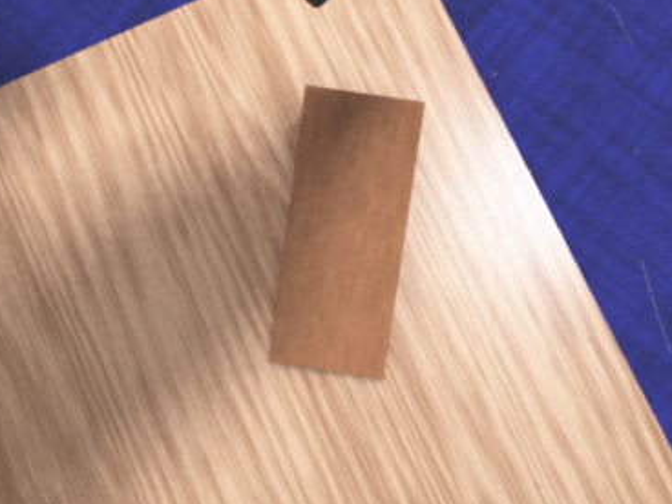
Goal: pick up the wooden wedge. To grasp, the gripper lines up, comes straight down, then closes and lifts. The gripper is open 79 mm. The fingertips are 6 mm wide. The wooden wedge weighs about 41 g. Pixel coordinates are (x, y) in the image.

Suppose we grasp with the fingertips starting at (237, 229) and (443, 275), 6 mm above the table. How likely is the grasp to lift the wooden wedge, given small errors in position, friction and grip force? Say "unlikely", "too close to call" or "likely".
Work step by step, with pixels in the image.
Way in: clear.
The fingers overlap it by 10 mm from their tips.
Width at the pads: 43 mm
Once gripped, the pads press on it head-on.
Weight: about 41 g
Center of mass: (351, 202), 19 mm horizontally from the middle of where it's gripped
The pads can hold that.
Answer: likely
